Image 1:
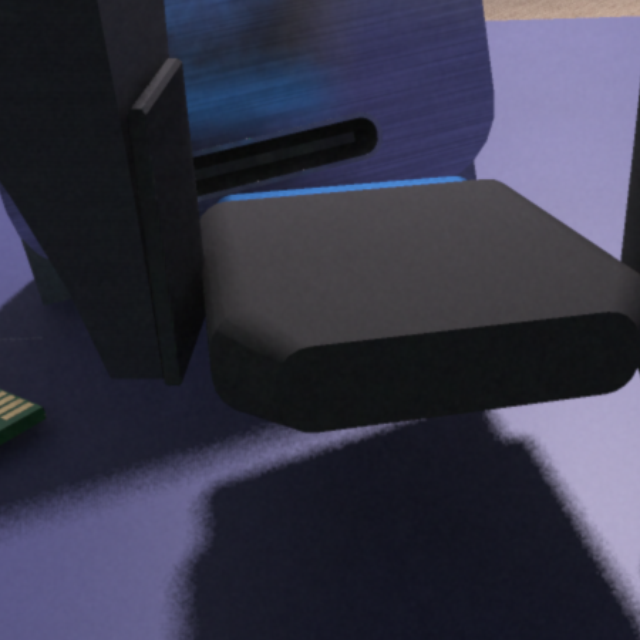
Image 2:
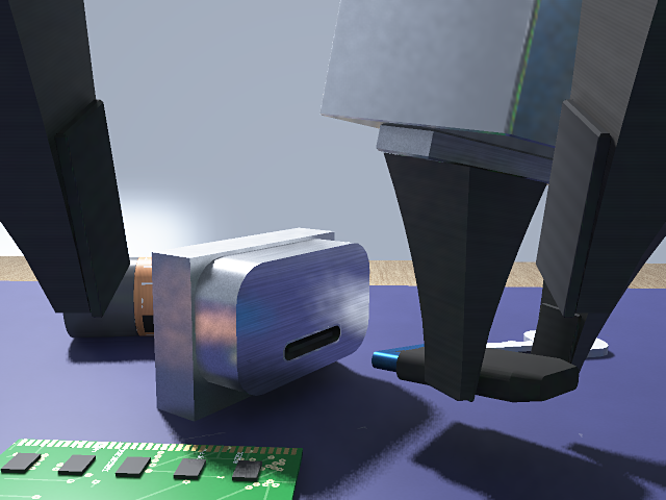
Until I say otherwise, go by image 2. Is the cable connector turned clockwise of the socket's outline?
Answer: Yes.
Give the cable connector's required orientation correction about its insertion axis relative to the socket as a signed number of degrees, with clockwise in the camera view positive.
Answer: -8.2°
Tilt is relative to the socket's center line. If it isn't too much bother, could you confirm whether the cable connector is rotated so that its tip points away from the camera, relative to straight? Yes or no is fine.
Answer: Yes
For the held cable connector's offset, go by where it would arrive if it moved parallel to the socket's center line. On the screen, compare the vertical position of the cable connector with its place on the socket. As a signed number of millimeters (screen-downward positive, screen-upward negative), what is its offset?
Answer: -1.8 mm
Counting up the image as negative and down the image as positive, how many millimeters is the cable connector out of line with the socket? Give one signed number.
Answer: -1.8 mm
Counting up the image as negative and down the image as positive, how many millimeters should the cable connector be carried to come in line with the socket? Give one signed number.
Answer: +1.8 mm
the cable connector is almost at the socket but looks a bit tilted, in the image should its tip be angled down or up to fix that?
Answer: its tip should be angled up.
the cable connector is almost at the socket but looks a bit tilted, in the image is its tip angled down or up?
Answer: its tip is angled down.
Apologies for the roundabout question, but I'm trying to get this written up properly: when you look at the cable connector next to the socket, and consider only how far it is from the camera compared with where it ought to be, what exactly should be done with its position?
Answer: Move it closer to the camera
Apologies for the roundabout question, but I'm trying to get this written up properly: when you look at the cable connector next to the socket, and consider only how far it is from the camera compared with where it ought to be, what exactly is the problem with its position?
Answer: It's too far from the camera
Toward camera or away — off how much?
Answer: 1.6 mm away from the camera.
